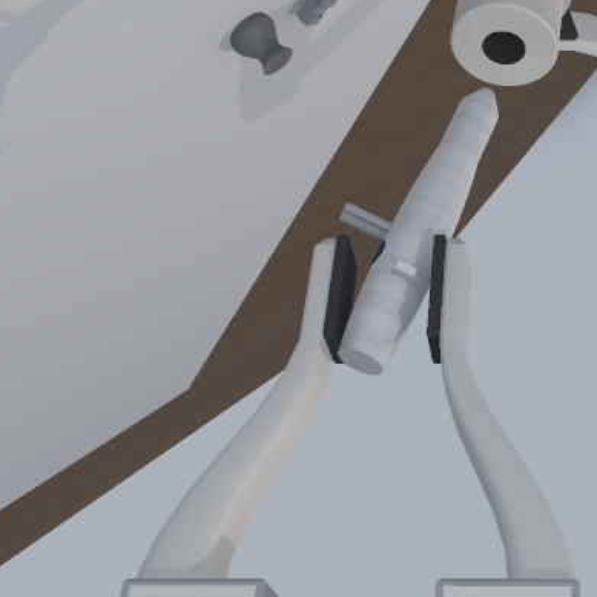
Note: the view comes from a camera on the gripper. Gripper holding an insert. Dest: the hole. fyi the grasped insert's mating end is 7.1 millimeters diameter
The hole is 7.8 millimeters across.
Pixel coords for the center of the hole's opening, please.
[503, 48]

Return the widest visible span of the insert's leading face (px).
16 px

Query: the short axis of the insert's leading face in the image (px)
11 px

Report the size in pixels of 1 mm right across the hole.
5.6

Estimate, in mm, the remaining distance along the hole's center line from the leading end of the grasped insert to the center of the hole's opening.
9.0 mm

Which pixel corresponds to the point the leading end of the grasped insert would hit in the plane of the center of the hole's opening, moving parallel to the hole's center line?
[492, 57]

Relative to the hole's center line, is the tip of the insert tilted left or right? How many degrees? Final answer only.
right, 12.6°

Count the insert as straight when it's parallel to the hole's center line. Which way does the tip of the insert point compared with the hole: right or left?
Right

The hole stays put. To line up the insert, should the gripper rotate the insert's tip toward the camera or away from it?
Rotate the tip 2.6° away from the camera.

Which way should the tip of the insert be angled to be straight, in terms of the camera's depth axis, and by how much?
Away from the camera, 2.6°

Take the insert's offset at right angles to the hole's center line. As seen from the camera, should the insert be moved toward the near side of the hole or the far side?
near

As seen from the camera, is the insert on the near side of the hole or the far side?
far

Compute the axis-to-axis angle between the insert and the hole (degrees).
12.8°
